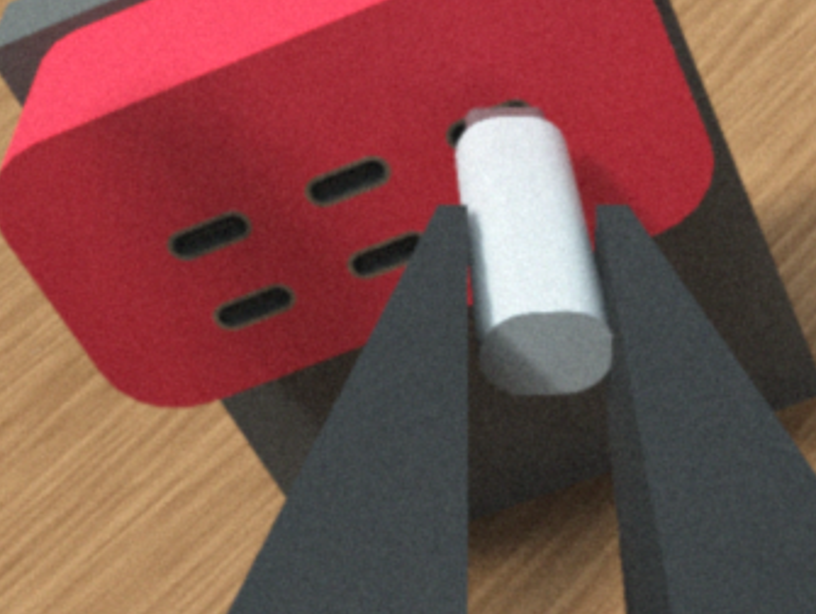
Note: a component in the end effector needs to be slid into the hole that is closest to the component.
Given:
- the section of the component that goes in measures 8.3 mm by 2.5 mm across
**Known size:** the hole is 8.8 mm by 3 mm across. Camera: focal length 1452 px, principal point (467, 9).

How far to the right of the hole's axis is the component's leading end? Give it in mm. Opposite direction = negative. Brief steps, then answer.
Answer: Leading end at (504, 116), hole at (489, 125)
Gap along the axis ≈ 3.0 mm
Pushed straight in, it lands at (502, 102)
Its miss has a component of 16.1 px to the right
Scale that way ≈ 9.33 px/mm
Offset = 16.1 / 9.33 = 1.7 mm
Final answer: 1.7

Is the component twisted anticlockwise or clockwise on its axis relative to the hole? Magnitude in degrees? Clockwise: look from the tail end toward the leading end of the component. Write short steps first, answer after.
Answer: Across its leading end, its midline runs from (465, 118) to (543, 115)
Matched to the hole, that would run from (468, 131) to (540, 102)
So it's rolled about 23° clockwise
Final answer: 23° clockwise

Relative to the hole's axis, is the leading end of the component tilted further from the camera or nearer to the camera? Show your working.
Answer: Leading end at (504, 116)
30 mm back along its center line: (535, 286)
If it were straight, that would be at (536, 298)
The difference has a component of 11.1 px nearer to the camera
At about 9.17 px/mm, that's 11.1 / 9.17 = 1.2 mm
Its tail end leans asin(1.2 / 30) = 2° that way, so its leading end points further from the camera
Final answer: further

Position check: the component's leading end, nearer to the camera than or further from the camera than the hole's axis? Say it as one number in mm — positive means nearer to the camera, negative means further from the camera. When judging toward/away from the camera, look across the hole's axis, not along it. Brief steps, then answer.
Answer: Leading end at (504, 116), hole at (489, 125)
Gap along the axis ≈ 3.0 mm
Pushed straight in, it lands at (502, 102)
Its miss has a component of 20.9 px nearer to the camera
Scale that way ≈ 7.94 px/mm
Offset = 20.9 / 7.94 = 2.6 mm
Final answer: 2.6

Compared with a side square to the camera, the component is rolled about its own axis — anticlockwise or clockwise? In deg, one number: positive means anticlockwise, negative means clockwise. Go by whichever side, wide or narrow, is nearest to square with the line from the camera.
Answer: -9
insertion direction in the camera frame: [-0.07, -0.46, 0.89]
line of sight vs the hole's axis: 32°
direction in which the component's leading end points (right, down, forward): [-0.07, -0.42, 0.90]
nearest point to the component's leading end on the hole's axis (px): (492, 140)
